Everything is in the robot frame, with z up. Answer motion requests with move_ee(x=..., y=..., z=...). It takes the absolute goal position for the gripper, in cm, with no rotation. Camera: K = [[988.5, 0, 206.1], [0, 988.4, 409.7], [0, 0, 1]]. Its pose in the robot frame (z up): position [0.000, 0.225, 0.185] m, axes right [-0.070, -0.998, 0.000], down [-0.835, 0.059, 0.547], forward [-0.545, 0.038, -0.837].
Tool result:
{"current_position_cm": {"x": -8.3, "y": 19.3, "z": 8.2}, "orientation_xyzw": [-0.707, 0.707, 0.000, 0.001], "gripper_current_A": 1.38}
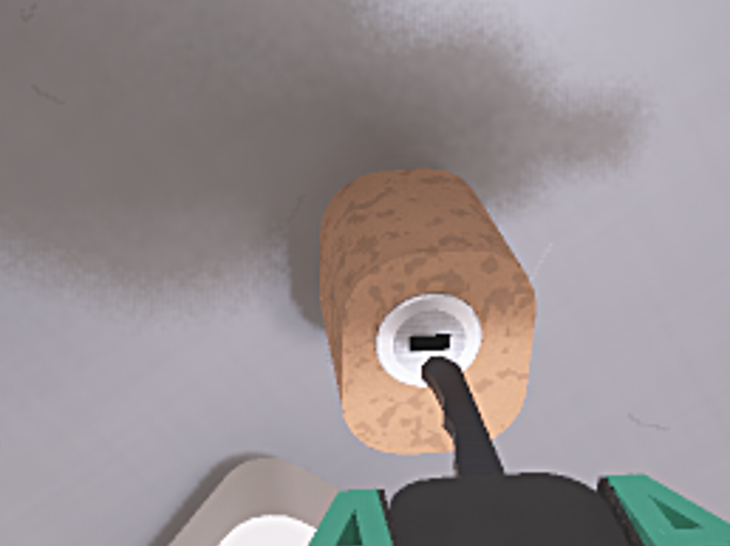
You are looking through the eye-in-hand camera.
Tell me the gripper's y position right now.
19.3 cm
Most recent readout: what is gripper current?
1.38 A
